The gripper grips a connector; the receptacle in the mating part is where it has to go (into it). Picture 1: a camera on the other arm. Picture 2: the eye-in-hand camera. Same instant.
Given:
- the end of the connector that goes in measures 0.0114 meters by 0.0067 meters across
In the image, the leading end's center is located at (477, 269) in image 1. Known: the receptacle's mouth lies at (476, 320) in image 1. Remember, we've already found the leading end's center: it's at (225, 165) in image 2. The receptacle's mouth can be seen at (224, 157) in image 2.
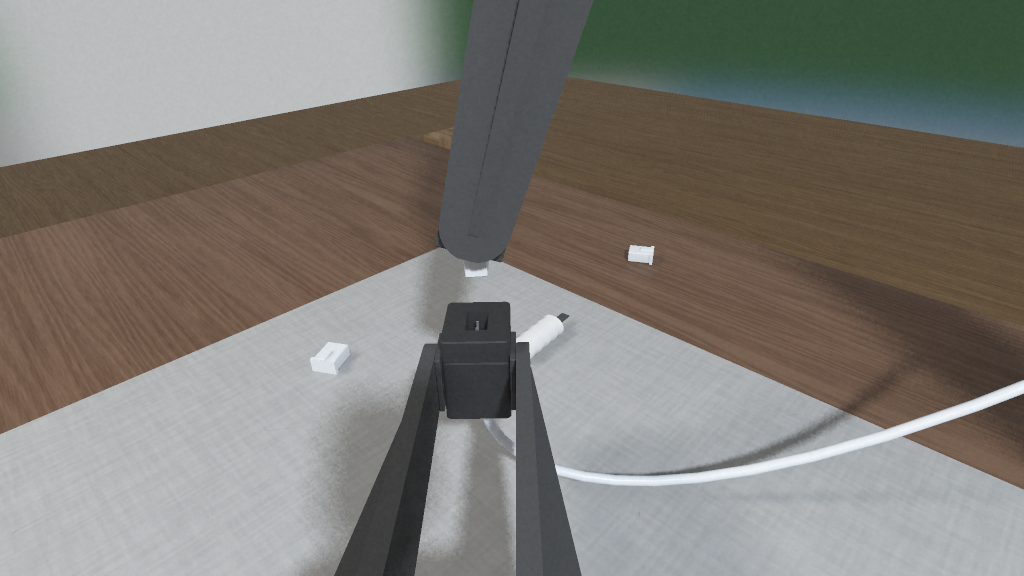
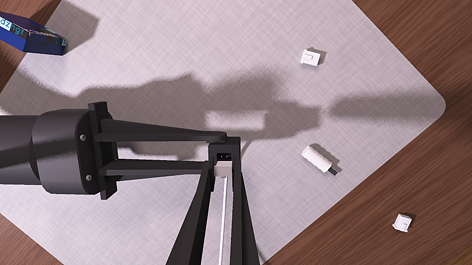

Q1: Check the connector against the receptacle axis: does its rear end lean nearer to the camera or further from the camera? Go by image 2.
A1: Nearer
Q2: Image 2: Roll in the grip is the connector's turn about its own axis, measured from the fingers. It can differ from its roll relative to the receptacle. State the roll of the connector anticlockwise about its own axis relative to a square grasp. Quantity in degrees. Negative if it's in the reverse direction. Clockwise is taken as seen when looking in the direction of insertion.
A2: 0
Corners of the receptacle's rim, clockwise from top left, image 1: (467, 311), (488, 311), (487, 330), (464, 330)
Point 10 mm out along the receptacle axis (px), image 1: (475, 292)
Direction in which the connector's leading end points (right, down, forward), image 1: [0.08, 0.88, 0.48]
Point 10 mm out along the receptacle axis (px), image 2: (222, 161)
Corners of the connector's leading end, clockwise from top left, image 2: (217, 160), (232, 160), (232, 169), (217, 169)
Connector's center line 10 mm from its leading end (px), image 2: (223, 169)
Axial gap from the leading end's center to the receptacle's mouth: 16.9 mm
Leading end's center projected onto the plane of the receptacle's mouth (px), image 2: (226, 158)
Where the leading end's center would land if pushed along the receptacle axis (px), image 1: (480, 316)
